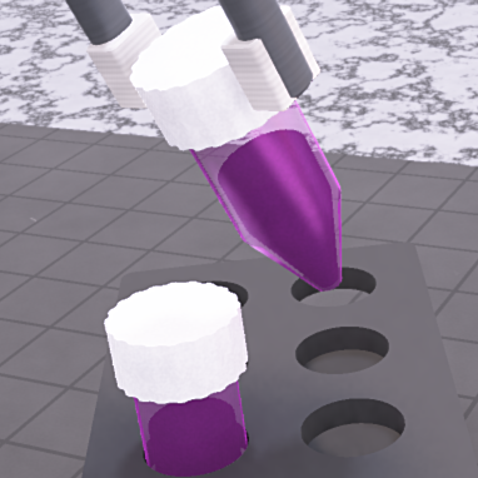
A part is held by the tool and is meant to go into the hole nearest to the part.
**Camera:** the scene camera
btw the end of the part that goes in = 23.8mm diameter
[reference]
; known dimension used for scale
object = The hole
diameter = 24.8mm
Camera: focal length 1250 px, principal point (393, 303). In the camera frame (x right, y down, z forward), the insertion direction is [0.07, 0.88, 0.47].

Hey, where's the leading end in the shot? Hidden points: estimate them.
(329, 282)
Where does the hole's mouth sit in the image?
(352, 426)
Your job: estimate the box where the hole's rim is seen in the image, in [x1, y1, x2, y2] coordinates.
[300, 398, 405, 456]
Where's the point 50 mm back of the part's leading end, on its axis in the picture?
(229, 101)
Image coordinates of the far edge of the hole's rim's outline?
(349, 398)
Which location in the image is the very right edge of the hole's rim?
(404, 420)
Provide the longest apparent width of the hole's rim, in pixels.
105 px
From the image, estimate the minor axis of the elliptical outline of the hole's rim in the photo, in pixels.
58 px
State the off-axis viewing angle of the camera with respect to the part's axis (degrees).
56 deg
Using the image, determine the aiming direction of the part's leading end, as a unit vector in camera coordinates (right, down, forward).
[0.37, 0.71, 0.59]
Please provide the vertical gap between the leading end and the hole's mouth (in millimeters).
37 mm
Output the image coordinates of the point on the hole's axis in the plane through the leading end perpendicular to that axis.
(337, 285)
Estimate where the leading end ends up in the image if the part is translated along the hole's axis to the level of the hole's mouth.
(345, 422)
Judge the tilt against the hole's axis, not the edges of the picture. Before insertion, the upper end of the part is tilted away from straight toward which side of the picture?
Left
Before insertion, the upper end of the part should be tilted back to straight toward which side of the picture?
Right
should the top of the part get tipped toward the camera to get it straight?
no
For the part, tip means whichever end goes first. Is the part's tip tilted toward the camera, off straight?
No.
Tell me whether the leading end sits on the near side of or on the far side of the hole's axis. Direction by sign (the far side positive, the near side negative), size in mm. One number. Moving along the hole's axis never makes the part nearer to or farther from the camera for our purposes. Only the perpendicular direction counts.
+2
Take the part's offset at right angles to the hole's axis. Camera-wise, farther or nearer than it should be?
Farther
